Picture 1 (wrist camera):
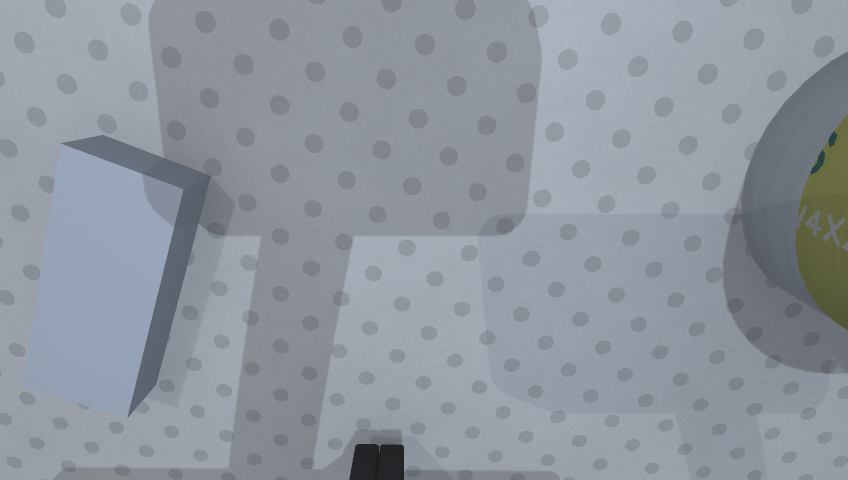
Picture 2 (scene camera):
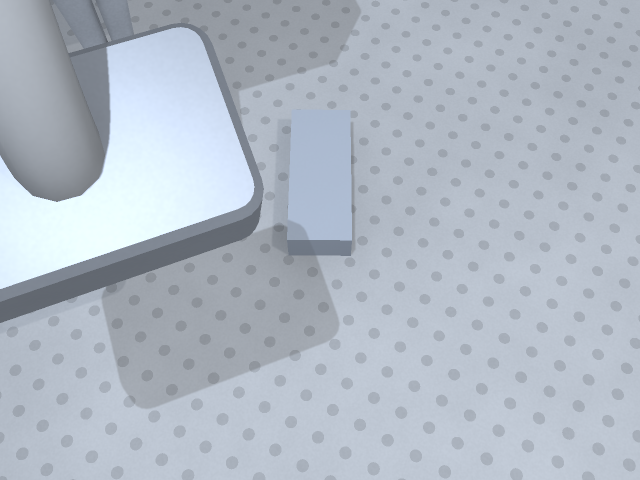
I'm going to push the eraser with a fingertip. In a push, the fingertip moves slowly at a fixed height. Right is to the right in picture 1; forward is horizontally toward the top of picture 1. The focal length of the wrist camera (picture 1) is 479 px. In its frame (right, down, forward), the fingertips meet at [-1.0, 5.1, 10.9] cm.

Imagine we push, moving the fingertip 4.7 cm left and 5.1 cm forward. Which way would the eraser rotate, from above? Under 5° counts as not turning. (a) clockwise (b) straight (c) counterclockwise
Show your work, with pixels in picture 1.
The push goes from [380, 461] to [126, 254].
In picture 1, it goes mostly left.
The center of mass is at [115, 282].
The push's line passes above the center of mass.
Pushing left, above the center of mass, turns it counterclockwise.
Answer: c
